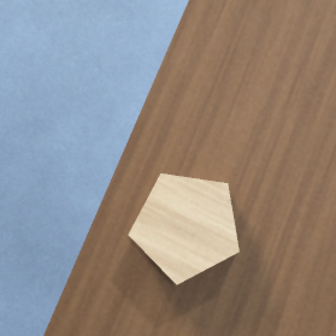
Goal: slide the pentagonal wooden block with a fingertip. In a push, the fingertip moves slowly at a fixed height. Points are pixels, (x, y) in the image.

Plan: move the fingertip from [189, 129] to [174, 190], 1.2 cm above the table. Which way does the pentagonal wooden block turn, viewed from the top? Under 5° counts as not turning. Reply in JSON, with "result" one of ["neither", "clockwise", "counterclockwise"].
{"result": "counterclockwise"}
